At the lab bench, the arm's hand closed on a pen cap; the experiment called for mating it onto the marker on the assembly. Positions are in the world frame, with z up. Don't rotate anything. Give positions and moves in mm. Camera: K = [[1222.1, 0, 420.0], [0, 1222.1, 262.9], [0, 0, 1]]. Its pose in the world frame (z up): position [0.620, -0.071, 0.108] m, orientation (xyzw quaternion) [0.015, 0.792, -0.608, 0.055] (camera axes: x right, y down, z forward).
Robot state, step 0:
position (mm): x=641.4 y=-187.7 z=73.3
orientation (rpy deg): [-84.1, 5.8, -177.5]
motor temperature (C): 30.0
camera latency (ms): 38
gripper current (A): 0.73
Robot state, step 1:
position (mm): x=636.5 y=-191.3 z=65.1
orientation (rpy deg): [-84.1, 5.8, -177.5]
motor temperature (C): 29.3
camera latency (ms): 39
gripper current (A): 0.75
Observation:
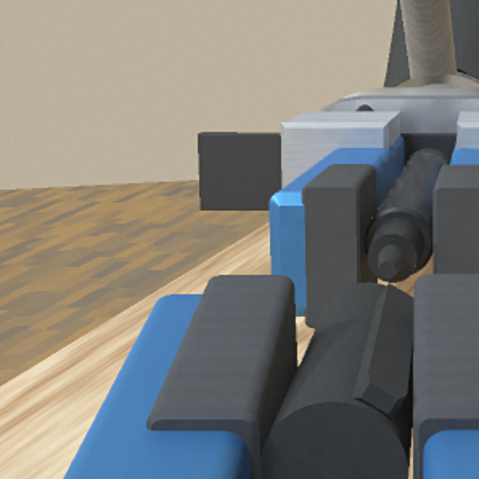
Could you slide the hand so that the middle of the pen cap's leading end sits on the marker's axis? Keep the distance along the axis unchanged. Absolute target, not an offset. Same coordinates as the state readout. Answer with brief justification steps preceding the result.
Now at x=636.5 y=-191.3 z=65.1
Move by x=-0.3 y=-0.2 z=2.4
x: 636.5 - 0.3 = 636.2
y: -191.3 - 0.2 = -191.5
z: 65.1 + 2.4 = 67.5
So: x=636.2 y=-191.5 z=67.5

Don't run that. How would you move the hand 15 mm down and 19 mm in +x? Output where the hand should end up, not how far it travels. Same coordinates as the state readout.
x=655.5 y=-191.3 z=50.1
